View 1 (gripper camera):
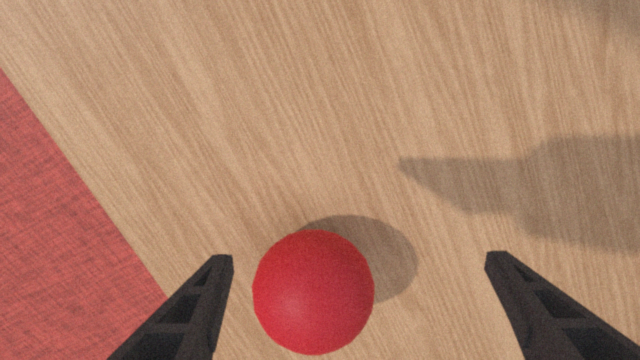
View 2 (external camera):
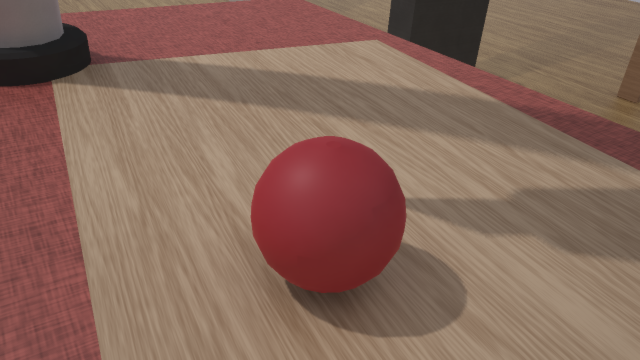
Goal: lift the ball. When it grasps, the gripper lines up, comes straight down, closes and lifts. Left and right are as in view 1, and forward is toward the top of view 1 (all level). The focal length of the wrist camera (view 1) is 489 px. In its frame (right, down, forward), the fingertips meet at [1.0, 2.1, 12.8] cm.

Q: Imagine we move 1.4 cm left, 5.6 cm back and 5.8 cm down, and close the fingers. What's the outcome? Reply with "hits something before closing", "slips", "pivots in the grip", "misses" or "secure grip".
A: secure grip
